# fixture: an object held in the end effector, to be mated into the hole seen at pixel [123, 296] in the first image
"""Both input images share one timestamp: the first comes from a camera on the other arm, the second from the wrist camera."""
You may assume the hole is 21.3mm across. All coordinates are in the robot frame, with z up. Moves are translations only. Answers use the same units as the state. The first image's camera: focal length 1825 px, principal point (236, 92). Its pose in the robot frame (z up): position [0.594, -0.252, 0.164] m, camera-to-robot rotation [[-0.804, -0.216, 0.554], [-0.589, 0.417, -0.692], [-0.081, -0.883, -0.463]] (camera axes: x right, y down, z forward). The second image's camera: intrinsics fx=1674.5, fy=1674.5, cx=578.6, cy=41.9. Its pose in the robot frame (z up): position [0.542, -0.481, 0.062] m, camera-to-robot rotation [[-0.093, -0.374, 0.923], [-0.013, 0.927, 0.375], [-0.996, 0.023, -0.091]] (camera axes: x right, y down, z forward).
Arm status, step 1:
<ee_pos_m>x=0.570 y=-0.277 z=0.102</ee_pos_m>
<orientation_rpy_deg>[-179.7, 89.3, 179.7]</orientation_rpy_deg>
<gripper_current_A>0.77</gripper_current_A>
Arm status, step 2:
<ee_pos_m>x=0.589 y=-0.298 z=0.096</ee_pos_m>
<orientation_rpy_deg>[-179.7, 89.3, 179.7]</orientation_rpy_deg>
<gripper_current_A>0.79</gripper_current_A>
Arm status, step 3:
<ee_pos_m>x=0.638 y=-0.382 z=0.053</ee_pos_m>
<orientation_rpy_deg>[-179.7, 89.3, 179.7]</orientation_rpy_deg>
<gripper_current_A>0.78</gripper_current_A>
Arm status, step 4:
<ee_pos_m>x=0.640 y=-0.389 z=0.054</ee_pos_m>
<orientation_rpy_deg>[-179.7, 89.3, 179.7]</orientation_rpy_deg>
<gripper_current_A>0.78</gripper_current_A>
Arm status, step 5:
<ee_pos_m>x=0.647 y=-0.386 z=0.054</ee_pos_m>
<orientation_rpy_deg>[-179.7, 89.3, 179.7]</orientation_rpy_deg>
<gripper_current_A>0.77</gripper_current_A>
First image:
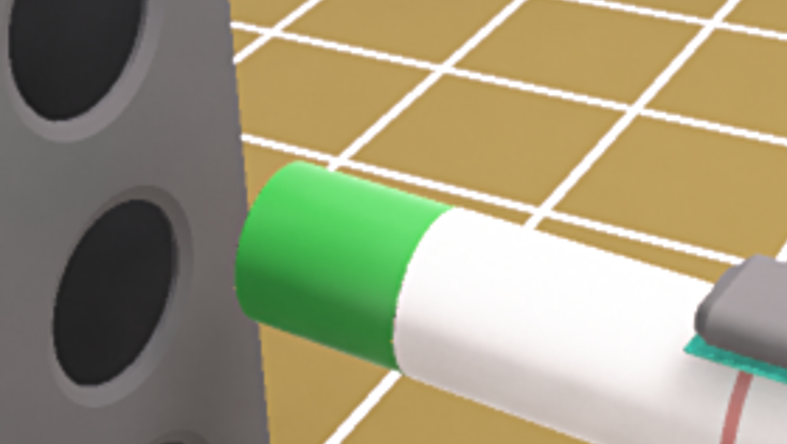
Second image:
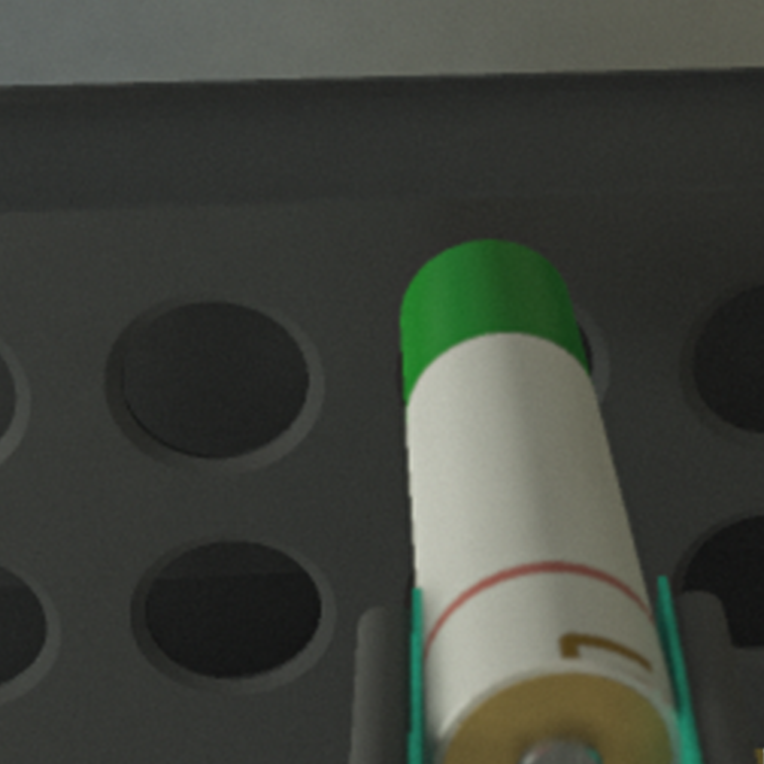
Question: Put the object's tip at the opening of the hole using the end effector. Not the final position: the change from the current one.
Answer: x=0.011 y=0.014 z=-0.002

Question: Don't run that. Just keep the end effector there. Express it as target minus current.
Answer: x=0.000 y=0.000 z=0.000

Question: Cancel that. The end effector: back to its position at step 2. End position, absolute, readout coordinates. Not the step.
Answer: x=0.589 y=-0.298 z=0.096
